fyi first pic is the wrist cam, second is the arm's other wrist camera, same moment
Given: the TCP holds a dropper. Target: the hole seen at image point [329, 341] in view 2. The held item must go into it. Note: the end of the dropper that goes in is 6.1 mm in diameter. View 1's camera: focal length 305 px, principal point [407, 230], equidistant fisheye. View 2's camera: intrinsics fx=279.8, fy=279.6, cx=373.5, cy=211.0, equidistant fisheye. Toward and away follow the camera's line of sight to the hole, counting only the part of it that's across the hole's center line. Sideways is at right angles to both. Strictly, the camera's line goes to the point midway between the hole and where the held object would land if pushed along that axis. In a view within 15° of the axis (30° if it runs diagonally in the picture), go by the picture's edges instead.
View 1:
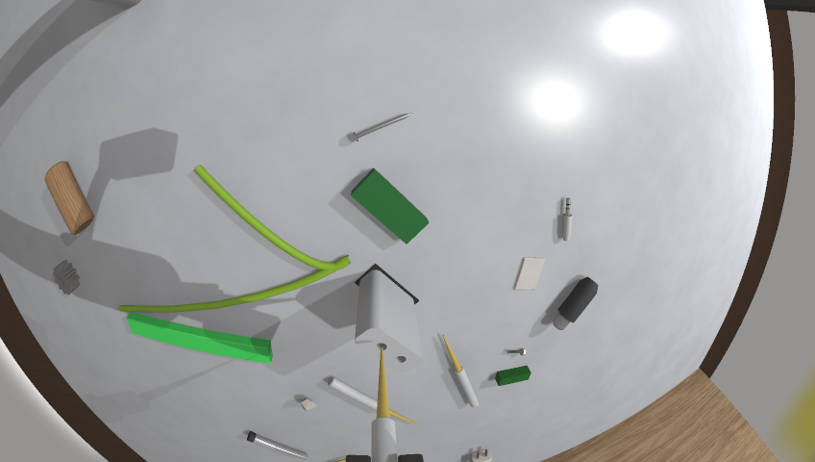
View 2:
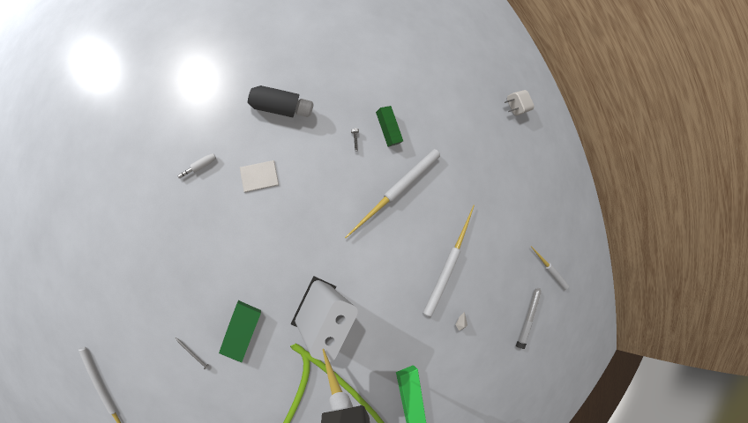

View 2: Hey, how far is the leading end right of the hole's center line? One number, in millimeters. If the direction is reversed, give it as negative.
-6.6
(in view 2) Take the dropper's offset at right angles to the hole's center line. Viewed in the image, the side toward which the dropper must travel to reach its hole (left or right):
Right
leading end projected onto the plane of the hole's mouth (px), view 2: [320, 344]
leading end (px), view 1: [381, 348]
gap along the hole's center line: 7.0 mm
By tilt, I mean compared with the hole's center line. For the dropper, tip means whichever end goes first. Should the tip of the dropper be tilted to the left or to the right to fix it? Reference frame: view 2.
The tip should be tilted to the left.
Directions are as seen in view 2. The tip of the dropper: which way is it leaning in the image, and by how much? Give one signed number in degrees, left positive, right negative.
-7°
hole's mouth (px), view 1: [381, 346]
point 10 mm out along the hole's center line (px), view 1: [381, 359]
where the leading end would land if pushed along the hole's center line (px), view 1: [381, 339]
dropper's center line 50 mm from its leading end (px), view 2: [338, 397]
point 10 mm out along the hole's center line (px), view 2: [334, 347]
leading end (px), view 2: [323, 349]
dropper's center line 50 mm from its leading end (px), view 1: [383, 419]
